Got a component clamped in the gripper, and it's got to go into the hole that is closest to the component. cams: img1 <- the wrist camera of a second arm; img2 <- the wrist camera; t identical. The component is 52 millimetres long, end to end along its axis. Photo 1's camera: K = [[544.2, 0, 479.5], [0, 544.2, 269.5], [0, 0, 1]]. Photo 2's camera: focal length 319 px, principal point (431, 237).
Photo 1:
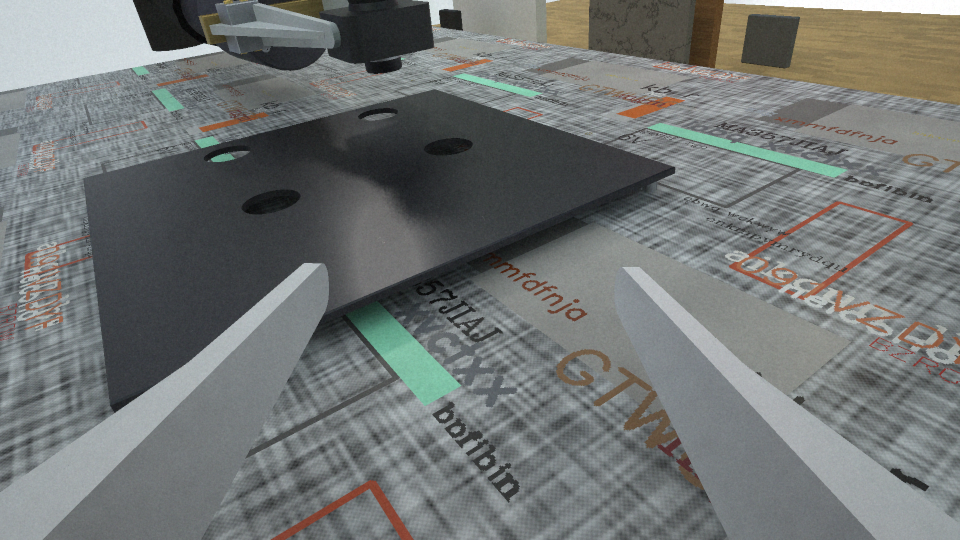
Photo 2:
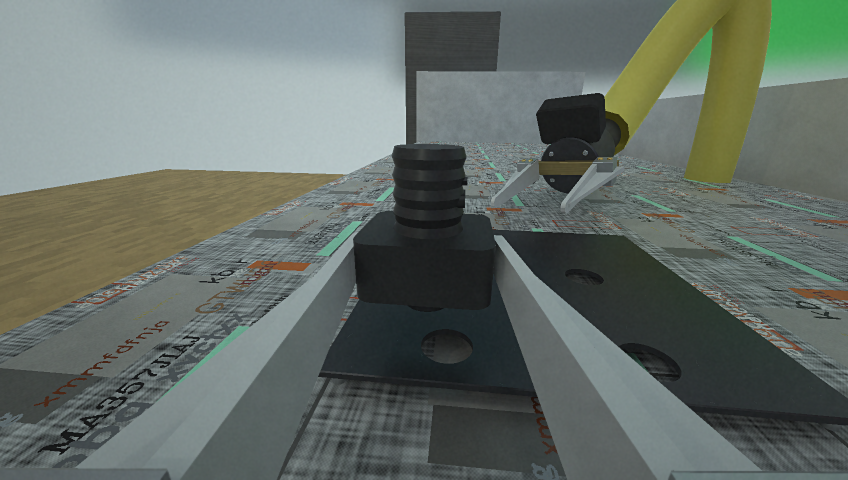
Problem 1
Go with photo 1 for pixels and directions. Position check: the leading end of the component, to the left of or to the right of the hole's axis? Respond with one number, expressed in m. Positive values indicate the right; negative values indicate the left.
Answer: 0.0067
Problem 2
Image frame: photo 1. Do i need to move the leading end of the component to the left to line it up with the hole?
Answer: Yes
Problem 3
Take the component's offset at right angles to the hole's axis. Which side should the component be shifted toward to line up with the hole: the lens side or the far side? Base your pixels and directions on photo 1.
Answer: the lens side
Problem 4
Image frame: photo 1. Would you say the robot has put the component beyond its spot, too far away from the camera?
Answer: Yes
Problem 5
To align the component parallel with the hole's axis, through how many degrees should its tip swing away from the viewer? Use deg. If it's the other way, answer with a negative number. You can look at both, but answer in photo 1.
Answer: 0
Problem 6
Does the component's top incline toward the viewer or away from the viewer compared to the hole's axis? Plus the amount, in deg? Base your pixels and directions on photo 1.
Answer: 0°
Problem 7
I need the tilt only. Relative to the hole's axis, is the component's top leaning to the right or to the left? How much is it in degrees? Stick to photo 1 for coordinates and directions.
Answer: 0°
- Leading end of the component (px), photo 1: (384, 69)
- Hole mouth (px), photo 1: (378, 114)
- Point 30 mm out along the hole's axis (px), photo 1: (365, 48)
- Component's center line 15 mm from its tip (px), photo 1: (378, 35)
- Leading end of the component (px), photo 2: (427, 299)
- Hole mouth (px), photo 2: (446, 345)
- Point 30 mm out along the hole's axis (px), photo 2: (449, 272)
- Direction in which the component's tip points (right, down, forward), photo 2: [-0.01, 0.94, 0.34]
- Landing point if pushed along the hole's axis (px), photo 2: (427, 344)
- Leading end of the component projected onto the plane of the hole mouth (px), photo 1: (391, 110)
